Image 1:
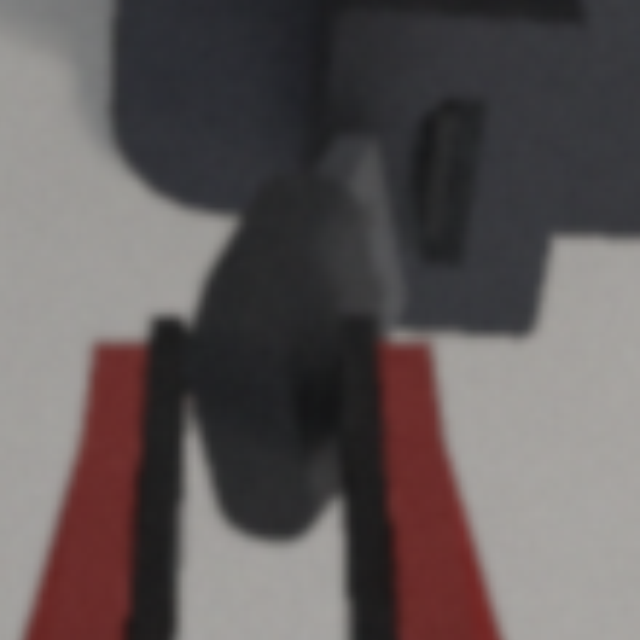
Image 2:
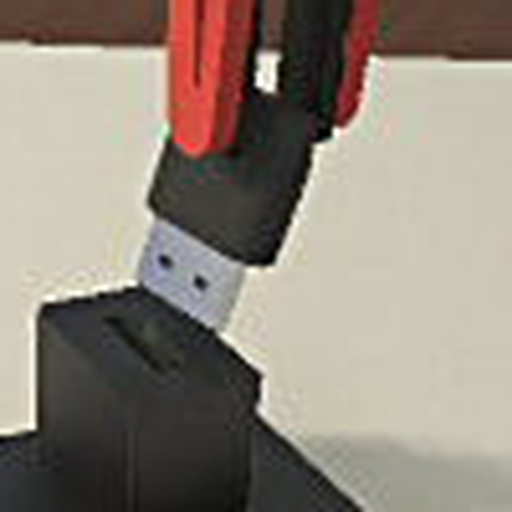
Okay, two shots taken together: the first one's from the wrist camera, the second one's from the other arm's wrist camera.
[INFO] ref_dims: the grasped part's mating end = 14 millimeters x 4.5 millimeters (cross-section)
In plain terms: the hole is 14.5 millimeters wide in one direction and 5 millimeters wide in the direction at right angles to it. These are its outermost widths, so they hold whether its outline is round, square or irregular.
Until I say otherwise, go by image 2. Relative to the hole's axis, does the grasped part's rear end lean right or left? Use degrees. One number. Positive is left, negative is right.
-15

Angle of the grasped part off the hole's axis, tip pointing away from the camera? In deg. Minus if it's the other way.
-10

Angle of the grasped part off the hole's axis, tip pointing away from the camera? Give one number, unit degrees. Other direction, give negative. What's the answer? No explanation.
-10

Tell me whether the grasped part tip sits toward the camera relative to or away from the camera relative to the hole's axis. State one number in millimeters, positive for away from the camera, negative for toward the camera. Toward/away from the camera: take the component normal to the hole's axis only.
+4.3

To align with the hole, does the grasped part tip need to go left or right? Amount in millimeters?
Left, 4.1 mm

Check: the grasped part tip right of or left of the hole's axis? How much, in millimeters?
Right, 4.1 mm

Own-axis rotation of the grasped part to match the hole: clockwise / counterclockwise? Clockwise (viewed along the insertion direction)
Clockwise

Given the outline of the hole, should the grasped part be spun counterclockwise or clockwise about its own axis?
Clockwise

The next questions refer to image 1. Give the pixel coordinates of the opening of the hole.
(441, 183)

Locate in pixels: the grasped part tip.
(362, 219)

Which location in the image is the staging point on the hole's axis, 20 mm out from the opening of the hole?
(461, 351)

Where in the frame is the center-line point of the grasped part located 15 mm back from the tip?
(301, 337)

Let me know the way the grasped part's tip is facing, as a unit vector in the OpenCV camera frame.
[0.31, -0.56, 0.77]

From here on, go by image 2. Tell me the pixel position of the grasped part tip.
(183, 305)

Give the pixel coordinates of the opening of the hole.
(147, 340)

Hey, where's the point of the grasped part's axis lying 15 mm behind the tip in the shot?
(225, 188)

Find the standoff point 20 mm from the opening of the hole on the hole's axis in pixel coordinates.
(157, 183)

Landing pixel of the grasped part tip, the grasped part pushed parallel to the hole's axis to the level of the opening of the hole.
(181, 326)

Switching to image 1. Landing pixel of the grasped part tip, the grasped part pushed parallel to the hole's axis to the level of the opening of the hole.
(360, 197)
